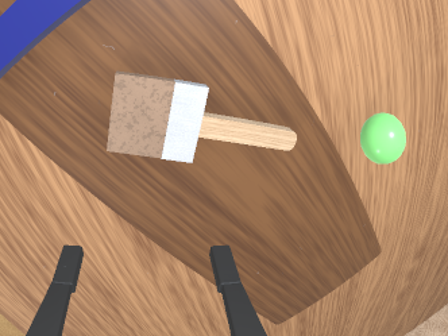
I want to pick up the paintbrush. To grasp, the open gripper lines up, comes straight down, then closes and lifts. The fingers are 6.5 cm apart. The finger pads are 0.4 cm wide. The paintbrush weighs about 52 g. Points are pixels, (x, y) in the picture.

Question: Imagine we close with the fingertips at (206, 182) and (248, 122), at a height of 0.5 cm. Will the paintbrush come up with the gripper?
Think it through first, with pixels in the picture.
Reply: Way in: a finger hits the paintbrush at (254, 125).
Answer: No
